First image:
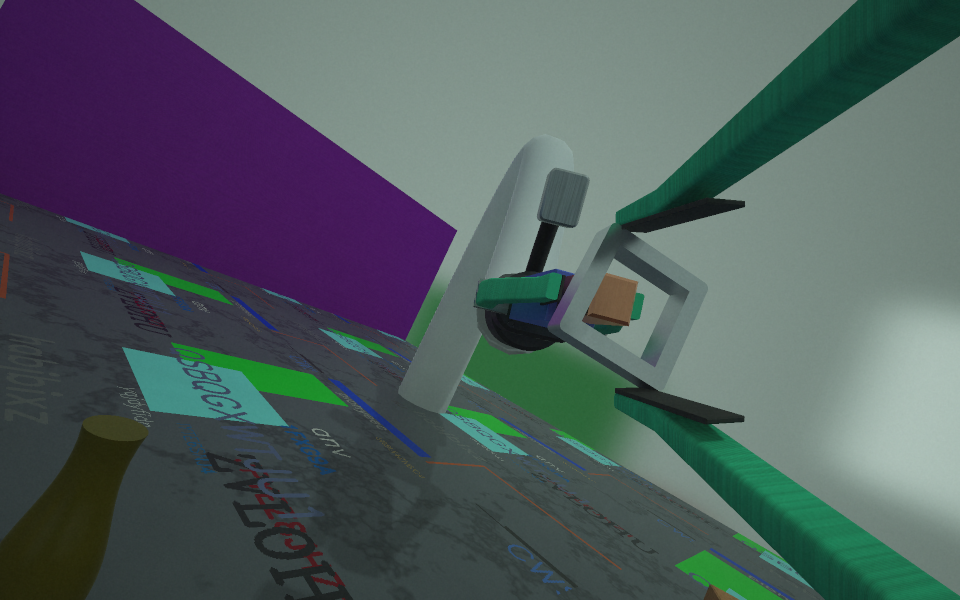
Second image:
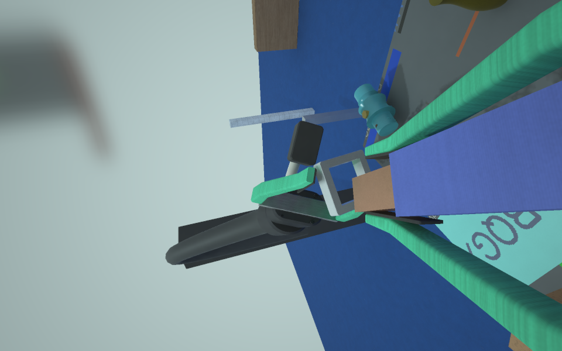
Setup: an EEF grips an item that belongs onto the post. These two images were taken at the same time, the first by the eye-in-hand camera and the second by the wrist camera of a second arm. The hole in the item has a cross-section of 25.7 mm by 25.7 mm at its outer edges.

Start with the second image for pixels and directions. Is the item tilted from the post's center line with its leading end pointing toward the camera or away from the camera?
away

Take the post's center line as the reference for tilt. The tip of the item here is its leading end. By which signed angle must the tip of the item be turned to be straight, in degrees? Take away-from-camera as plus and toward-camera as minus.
-6°

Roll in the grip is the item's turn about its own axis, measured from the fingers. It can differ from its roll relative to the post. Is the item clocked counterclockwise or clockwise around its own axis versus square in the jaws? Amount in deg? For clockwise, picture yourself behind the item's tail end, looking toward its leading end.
clockwise, 31°

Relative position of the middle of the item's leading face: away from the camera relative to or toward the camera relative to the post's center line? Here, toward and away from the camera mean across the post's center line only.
away

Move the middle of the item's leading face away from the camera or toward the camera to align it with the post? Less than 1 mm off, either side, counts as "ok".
toward

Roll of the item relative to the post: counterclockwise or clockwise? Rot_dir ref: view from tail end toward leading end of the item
clockwise

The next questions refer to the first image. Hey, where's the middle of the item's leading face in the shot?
[620, 308]

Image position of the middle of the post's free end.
[614, 298]

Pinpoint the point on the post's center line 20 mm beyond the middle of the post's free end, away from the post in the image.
[644, 296]

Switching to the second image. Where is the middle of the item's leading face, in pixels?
[351, 181]

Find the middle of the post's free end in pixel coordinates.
[367, 195]

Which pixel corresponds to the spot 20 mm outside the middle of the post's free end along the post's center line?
[349, 198]

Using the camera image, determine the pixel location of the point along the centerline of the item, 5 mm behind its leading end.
[346, 182]

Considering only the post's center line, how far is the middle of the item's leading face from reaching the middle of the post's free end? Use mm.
29.1 mm

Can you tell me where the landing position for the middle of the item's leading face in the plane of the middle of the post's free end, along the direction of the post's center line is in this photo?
[377, 172]

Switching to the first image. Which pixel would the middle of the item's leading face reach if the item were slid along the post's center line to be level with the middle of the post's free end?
[580, 309]

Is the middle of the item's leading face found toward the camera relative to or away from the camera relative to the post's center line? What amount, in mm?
toward, 14.2 mm

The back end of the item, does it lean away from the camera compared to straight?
Yes

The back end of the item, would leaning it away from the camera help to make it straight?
No
